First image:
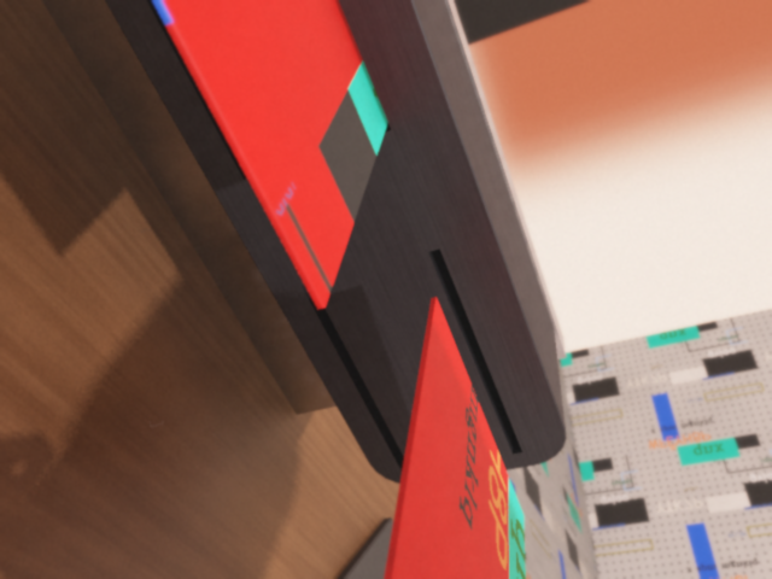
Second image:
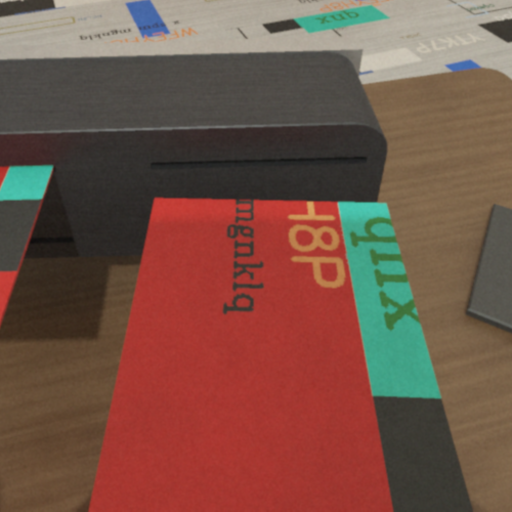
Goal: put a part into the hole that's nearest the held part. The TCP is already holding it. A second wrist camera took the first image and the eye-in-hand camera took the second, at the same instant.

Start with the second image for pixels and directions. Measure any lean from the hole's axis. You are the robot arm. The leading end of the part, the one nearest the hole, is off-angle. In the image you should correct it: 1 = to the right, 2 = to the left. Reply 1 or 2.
2
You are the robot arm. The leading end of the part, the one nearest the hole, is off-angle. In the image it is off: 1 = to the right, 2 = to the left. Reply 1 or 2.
1
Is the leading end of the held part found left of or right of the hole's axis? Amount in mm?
Right, 1 mm
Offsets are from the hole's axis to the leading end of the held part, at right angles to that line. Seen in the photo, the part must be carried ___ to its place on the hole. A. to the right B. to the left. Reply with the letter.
B
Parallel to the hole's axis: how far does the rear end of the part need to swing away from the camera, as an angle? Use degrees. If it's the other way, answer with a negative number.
+1
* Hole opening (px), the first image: x=479, y=361
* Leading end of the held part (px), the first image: x=481, y=415
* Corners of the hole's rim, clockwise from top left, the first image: x=428, y=252, x=440, y=249, x=522, y=451, x=512, y=453
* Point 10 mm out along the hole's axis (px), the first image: x=478, y=395
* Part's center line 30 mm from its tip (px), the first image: x=476, y=545
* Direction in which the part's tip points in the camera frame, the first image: [0.14, -0.50, 0.86]
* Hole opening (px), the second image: x=258, y=162
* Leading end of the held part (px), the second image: x=269, y=201
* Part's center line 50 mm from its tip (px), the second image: x=276, y=418
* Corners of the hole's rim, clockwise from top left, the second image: x=150, y=162, x=366, y=156, x=365, y=163, x=151, y=169
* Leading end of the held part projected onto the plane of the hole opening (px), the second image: x=263, y=162
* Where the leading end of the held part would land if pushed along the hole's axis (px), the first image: x=482, y=365
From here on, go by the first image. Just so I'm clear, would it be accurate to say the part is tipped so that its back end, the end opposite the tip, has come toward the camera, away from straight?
Yes
